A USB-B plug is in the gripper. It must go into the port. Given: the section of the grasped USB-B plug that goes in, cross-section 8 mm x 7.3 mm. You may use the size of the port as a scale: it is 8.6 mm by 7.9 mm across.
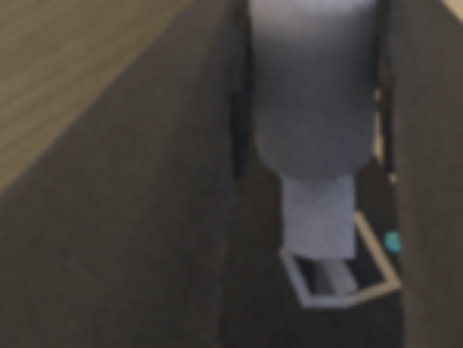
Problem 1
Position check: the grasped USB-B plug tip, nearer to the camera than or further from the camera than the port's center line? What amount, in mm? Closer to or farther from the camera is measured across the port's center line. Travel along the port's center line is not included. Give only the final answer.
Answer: further, 4.1 mm
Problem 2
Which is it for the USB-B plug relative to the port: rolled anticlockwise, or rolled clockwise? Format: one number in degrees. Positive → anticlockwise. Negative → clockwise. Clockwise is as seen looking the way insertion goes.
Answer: -22
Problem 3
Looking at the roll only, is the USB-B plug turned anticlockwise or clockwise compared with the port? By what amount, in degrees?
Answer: clockwise, 22 deg
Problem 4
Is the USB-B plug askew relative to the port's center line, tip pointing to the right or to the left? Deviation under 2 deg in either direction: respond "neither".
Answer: neither
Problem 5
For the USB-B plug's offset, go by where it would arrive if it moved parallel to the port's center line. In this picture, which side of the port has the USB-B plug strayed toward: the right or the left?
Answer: It has strayed toward the left.
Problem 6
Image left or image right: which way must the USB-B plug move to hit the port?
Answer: Image right
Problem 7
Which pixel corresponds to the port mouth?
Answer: (336, 262)
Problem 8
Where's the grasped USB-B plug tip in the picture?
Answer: (319, 230)
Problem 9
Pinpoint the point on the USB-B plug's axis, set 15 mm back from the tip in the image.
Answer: (316, 111)
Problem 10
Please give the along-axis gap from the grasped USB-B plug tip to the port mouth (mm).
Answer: 0.2 mm
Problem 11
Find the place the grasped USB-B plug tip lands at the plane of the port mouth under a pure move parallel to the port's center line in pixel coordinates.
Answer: (319, 232)
